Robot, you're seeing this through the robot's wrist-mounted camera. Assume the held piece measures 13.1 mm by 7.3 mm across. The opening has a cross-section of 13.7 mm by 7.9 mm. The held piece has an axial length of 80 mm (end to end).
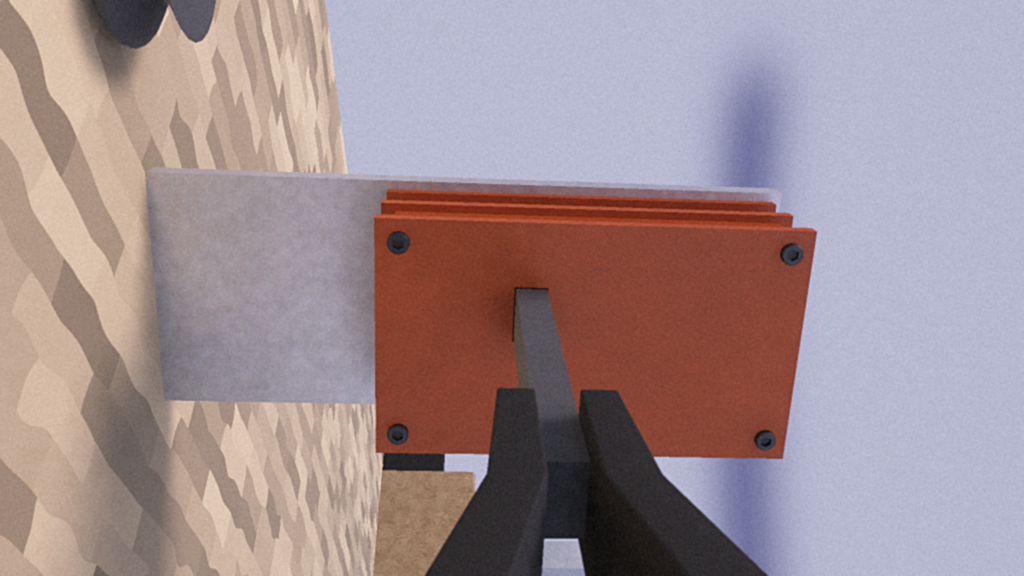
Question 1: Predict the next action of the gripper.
It's lined up and straight, so slide it straight in.
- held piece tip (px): (530, 315)
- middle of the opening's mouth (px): (530, 315)
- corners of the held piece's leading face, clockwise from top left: (516, 288), (547, 289), (544, 341), (513, 341)
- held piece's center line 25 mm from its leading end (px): (537, 357)
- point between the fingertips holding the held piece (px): (553, 451)
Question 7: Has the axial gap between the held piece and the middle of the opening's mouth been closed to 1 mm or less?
yes
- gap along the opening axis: 0.2 mm
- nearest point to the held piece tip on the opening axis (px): (530, 315)
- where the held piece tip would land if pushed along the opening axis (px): (530, 315)
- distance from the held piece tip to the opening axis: 0.0 mm
